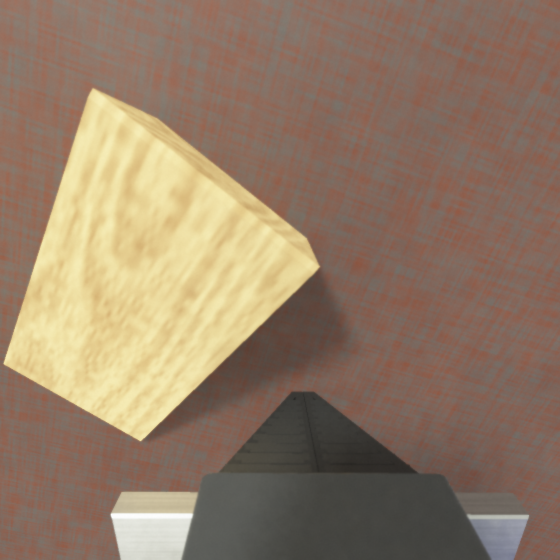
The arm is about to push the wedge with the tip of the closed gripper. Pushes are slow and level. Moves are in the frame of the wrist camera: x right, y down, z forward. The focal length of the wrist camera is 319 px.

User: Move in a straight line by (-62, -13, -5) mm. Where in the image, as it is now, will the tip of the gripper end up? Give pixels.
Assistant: (130, 367)

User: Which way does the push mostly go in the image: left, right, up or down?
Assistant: left

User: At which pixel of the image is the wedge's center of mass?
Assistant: (159, 282)

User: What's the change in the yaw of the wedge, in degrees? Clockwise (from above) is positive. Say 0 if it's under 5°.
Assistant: 28
